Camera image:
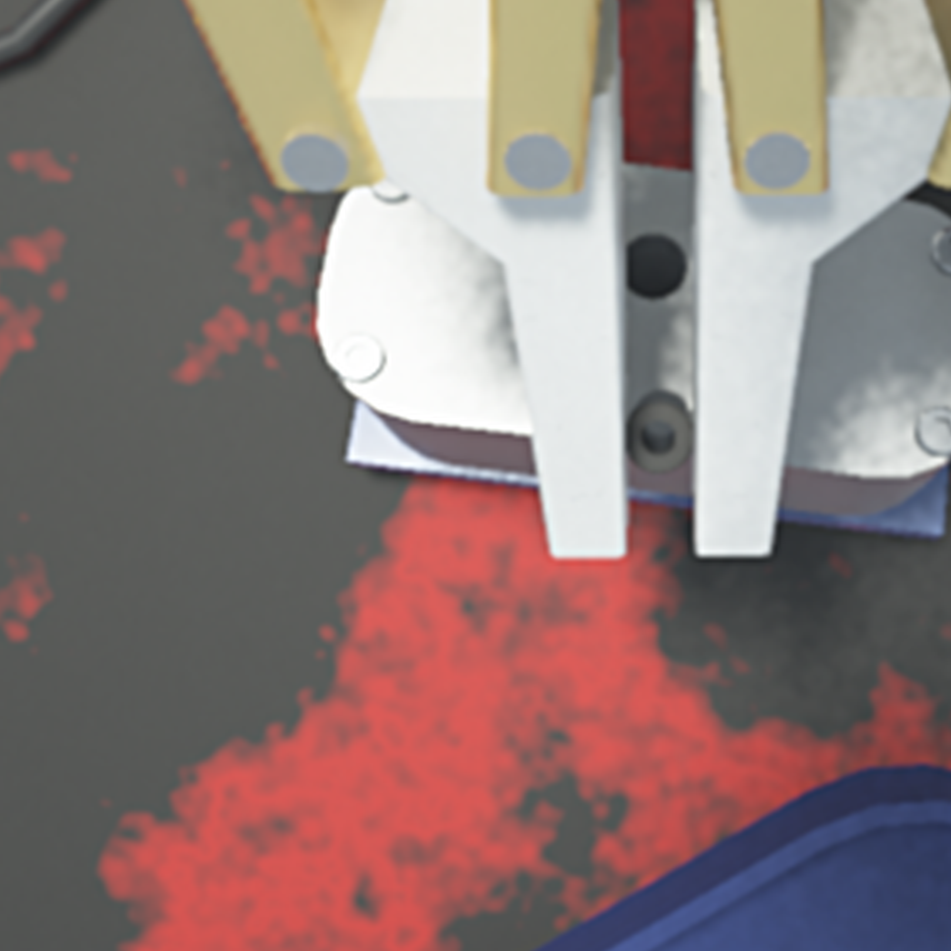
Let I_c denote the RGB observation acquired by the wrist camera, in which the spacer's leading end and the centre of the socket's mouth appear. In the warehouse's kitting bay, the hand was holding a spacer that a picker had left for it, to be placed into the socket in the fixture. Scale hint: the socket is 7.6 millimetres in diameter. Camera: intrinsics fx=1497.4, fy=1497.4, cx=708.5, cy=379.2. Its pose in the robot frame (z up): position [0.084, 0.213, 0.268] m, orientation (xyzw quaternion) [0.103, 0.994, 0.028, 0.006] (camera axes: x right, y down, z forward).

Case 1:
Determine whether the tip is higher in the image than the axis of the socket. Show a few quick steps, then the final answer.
Tip at x=662, y=420, socket at x=653, y=266
Gap along the axis ≈ 5.0 mm
Pushed straight in, it lands at x=662, y=429
Its miss has a component of 163.1 px toward the bottom of the picture
Scale that way ≈ 9.07 px/mm
Offset = 163.1 / 9.07 = 18.0 mm
=> no

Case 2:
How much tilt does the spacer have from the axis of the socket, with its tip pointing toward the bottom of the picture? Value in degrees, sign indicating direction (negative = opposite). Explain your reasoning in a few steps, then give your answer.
Tip at x=662, y=420
20 mm back along its center line: x=659, y=435
If it were straight, that would be at x=662, y=373
The difference has a component of 60.1 px toward the bottom of the picture
At about 10.98 px/mm, that's 60.1 / 10.98 = 5.5 mm
Its rear end leans asin(5.5 / 20) = 16° that way, so its tip points toward the top of the picture
=> -16

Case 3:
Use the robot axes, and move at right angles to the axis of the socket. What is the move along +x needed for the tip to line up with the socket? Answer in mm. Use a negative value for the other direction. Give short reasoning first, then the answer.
Move right ≈ -1.1 mm, along [-0.98, 0.21, -0.04]
Move toward the bottom of the picture ≈ -18.0 mm, along [0.20, 0.94, 0.29]
x: -1.1 × -0.98 + -18.0 × 0.2 = -2.5 mm
=> -2.5

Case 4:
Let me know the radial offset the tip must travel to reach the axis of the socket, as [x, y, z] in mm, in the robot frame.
[-2.4, -17.1, -5.1]
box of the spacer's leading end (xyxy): [631, 389, 693, 450]
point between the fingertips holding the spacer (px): x=660, y=468
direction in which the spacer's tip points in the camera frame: [-0.02, -0.04, 1.00]
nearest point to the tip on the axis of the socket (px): x=652, y=252
